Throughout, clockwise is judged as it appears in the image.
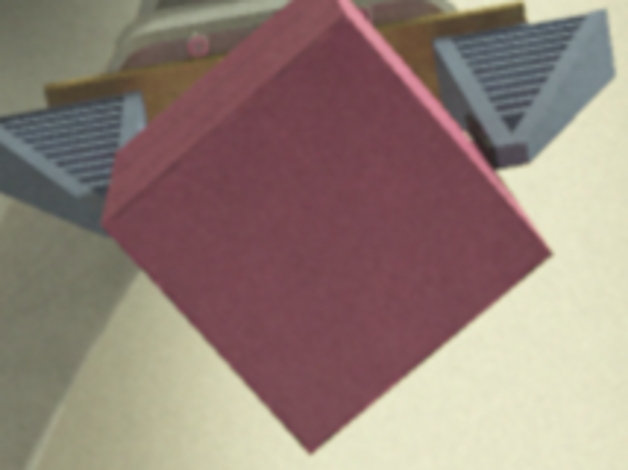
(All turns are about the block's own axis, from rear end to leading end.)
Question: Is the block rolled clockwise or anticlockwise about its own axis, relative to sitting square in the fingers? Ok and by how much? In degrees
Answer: 31° anticlockwise
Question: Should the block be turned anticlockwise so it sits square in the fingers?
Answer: no
